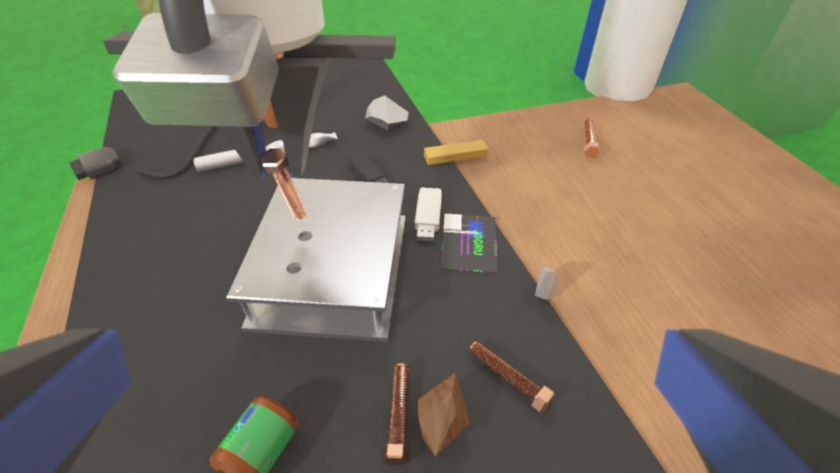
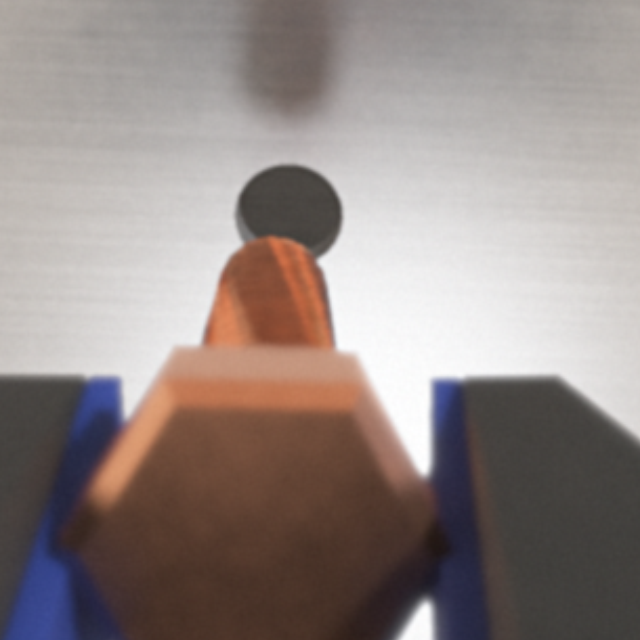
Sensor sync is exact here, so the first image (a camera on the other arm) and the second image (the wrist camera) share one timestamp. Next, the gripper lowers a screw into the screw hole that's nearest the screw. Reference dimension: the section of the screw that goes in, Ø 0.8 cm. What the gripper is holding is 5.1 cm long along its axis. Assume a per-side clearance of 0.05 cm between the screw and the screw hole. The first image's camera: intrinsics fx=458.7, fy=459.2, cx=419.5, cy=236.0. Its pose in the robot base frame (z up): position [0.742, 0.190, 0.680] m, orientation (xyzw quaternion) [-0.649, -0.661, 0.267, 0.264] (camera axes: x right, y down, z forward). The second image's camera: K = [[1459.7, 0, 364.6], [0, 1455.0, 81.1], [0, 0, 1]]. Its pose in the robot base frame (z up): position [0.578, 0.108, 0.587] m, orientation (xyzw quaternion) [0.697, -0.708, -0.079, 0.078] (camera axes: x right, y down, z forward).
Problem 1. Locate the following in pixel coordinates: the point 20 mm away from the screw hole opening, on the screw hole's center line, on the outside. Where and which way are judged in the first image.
(299, 212)
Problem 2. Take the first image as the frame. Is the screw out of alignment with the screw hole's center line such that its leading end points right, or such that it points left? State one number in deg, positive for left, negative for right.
-7
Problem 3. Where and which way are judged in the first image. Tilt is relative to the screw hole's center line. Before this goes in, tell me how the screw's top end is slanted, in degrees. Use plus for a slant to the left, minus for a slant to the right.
+7°
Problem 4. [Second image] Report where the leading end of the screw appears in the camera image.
(272, 291)
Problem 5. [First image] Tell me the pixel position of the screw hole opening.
(305, 236)
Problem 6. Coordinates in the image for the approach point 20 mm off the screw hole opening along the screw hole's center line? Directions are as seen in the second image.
(274, 305)
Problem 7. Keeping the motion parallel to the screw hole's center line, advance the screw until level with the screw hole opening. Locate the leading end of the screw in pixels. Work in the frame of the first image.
(305, 236)
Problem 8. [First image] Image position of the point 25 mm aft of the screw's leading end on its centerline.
(287, 188)
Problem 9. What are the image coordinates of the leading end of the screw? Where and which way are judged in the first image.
(299, 215)
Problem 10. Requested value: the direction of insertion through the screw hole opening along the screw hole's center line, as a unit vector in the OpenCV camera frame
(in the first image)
[0.00, 0.70, 0.72]
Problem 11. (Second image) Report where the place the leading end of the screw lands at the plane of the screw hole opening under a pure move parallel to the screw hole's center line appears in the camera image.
(286, 209)
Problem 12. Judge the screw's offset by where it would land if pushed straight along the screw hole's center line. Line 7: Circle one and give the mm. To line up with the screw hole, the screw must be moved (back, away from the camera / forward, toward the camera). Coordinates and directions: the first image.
Back, away from the camera, 0.6 mm
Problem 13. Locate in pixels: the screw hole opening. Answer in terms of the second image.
(288, 216)
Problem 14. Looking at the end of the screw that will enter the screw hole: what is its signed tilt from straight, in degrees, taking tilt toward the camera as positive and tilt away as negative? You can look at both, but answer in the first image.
-8°
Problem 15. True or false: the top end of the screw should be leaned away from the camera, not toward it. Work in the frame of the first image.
True
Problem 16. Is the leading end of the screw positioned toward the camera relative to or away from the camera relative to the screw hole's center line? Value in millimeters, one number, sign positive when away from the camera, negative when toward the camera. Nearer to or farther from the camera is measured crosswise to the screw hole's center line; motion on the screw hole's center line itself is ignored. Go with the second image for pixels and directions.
-0.5
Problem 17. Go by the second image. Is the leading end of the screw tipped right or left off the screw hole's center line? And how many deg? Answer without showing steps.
1° left
